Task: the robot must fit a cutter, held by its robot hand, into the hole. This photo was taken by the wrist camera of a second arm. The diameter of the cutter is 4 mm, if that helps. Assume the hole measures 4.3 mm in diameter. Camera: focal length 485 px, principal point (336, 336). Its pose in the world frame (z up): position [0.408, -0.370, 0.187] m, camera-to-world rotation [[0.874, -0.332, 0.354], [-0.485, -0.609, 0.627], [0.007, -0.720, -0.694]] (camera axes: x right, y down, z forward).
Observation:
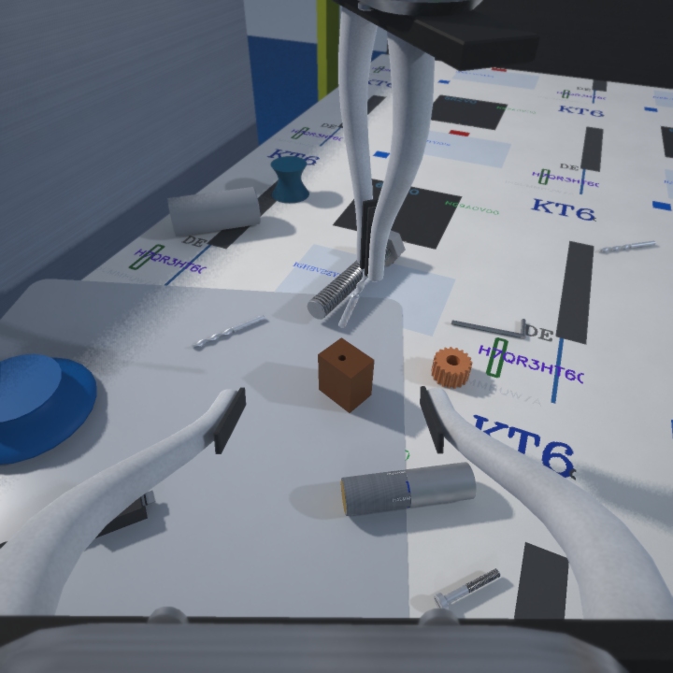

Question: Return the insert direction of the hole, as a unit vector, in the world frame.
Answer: [0.00, 0.00, -1.00]

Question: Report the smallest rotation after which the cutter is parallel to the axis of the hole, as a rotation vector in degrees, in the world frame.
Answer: [-14, -11, 0]

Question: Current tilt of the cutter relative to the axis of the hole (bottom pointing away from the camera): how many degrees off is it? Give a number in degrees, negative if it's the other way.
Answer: 6

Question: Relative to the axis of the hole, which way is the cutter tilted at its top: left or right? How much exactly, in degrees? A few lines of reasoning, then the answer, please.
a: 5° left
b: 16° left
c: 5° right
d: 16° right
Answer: Bottom at (341, 325)
30 mm back along its center line: (359, 287)
If it were straight, that would be at (342, 281)
The difference has a component of 17.1 px right
At about 2.03 px/mm, that's 17.1 / 2.03 = 8.4 mm
Its top leans asin(8.4 / 30) = 16° that way, so its bottom points left
Final answer: d

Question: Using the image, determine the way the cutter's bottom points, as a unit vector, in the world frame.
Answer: [-0.19, 0.23, -0.95]

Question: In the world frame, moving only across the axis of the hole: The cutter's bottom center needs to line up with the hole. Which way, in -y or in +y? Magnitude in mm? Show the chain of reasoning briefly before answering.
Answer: Move right ≈ 0.7 mm, along [0.86, -0.51, 0.00]
Move away from the camera ≈ -0.6 mm, along [0.51, 0.86, 0.00]
y: 0.7 × -0.51 + -0.6 × 0.86 = -0.9 mm
Final answer: 0.9 mm -y

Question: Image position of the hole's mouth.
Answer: (342, 357)

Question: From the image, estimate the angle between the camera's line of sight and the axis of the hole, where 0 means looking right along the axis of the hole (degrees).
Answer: 44

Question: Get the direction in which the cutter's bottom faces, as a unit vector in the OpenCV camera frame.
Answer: [-0.29, 0.61, 0.74]

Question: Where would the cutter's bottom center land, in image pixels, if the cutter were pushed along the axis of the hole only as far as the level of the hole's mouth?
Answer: (341, 356)

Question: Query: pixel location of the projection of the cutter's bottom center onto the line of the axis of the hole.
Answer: (343, 326)

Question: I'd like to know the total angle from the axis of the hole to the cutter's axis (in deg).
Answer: 17
